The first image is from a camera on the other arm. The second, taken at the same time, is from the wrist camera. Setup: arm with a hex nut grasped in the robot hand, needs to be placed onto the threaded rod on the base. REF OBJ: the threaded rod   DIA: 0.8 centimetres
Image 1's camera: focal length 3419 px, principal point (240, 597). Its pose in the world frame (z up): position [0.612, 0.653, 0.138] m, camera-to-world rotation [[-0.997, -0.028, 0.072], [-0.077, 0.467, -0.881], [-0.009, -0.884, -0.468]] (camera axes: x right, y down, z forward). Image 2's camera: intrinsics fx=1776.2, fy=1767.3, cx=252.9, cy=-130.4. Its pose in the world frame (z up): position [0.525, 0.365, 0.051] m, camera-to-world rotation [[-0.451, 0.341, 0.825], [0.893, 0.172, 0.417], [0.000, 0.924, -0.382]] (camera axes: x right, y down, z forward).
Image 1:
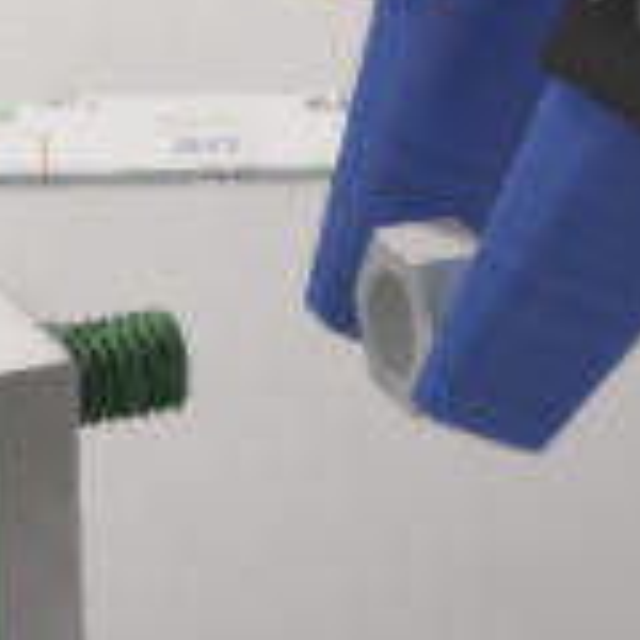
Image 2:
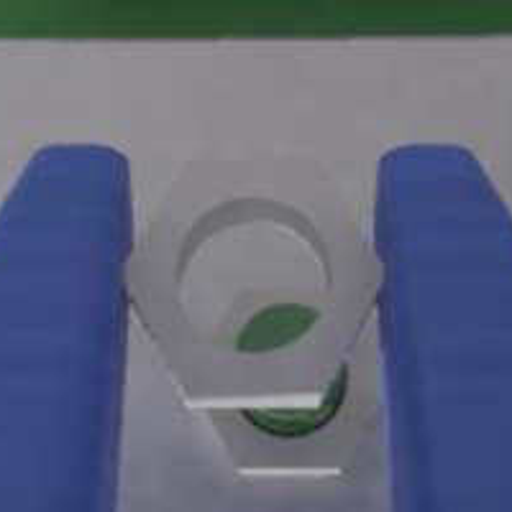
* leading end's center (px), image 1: (391, 323)
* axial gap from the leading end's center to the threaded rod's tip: 19 mm
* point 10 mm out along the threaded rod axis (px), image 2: (284, 340)
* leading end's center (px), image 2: (253, 295)
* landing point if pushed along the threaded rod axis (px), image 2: (262, 339)
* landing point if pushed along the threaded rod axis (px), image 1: (162, 367)
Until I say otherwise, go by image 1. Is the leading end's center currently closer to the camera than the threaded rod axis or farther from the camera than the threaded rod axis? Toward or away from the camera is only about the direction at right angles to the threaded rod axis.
farther
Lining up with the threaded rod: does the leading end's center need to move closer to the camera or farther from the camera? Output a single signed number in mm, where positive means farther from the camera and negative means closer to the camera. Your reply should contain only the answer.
-2
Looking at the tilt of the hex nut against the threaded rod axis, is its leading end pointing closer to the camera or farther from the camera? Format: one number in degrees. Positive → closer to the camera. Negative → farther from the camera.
-1
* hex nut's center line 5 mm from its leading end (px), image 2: (253, 279)
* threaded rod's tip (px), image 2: (287, 359)
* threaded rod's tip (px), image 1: (170, 358)
